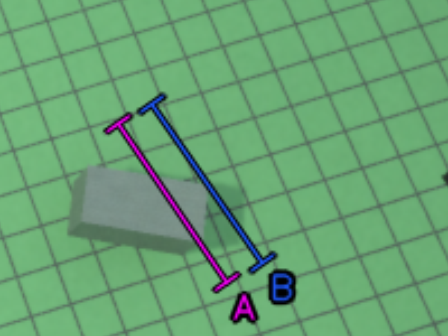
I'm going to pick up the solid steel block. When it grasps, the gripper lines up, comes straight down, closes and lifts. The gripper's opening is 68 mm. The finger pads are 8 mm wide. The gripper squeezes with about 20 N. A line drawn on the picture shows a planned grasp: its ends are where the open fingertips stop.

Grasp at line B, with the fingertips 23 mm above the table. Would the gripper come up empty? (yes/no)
yes
